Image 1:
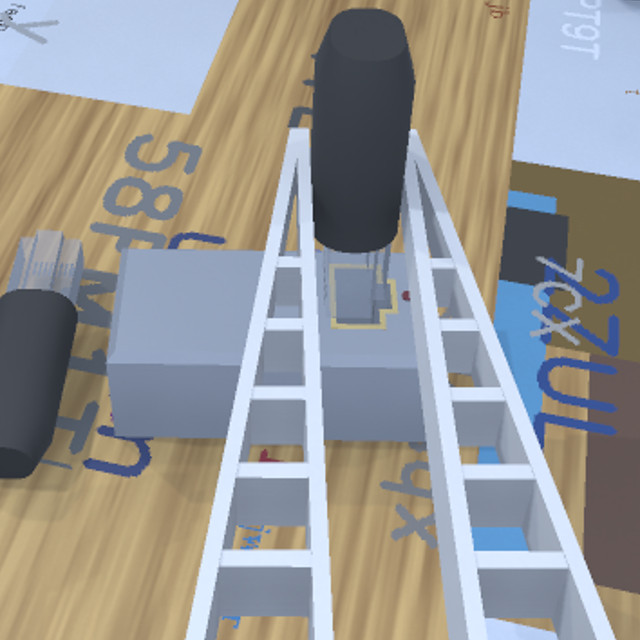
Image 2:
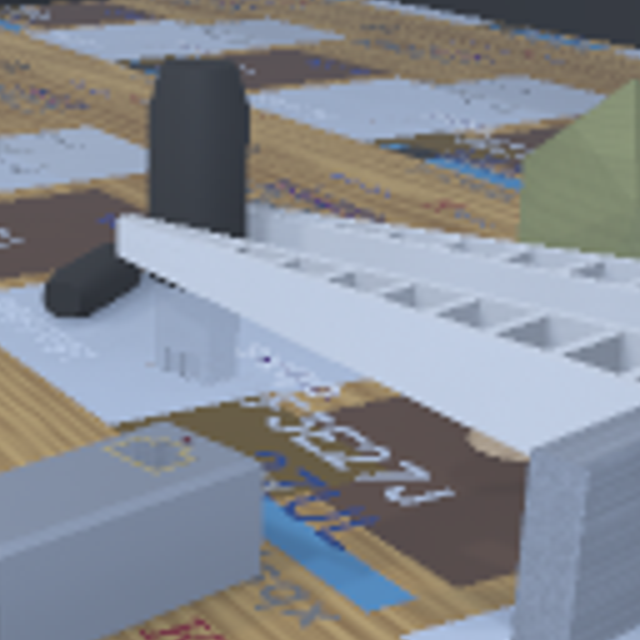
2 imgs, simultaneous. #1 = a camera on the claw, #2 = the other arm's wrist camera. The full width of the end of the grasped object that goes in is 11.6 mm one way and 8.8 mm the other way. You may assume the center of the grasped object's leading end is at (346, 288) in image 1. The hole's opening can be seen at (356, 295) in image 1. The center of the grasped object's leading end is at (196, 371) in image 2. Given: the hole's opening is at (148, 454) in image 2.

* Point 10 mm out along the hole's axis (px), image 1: (360, 255)
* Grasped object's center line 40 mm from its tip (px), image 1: (364, 77)
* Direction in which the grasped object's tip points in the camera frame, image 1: [-0.01, 0.76, 0.65]
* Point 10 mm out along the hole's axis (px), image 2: (148, 398)
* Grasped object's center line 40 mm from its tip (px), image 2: (198, 111)
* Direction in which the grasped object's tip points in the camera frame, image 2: [0.02, 0.91, 0.41]
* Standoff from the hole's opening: 20 mm
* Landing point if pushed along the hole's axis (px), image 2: (194, 487)
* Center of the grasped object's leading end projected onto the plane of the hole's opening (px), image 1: (339, 370)
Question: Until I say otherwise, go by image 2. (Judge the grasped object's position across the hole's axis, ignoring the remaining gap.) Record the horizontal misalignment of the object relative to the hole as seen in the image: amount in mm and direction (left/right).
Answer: 8 mm right
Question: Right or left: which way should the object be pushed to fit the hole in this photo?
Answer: It should be pushed to the left.
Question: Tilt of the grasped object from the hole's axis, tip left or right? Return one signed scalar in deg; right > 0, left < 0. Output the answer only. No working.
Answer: 0
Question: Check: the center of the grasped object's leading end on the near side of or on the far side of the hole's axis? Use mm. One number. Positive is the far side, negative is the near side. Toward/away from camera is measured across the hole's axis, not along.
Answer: -14
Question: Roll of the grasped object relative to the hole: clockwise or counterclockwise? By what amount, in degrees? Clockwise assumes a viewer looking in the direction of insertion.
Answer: Counterclockwise, 1 deg
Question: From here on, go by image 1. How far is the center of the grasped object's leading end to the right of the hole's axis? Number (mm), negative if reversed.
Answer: -2
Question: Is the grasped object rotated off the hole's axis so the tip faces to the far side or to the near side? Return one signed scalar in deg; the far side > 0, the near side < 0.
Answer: 0
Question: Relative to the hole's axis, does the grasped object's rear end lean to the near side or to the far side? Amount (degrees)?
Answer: 0 deg
